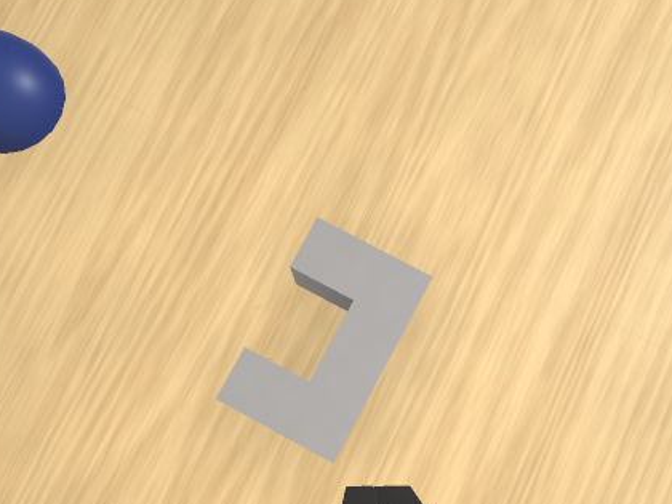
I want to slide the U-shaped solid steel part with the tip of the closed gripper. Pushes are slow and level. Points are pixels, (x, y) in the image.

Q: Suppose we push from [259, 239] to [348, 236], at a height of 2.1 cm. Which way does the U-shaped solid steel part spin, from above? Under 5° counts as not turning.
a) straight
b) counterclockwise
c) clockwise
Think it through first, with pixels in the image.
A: In the image, it goes mostly right.
The center of mass is at [334, 346].
The push's line passes above the center of mass.
Pushing right, above the center of mass, turns it clockwise.
Answer: c
